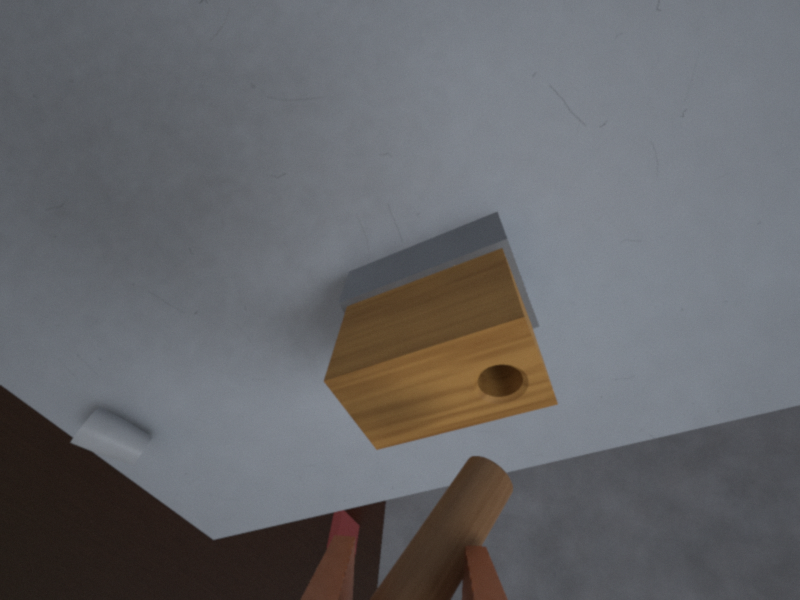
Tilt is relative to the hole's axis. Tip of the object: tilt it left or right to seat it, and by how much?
Left by 35°
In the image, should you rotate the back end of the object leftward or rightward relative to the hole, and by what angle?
Rightward, 35°
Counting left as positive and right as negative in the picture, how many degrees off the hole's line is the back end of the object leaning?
35°
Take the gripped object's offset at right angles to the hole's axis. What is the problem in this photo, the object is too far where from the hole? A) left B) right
A
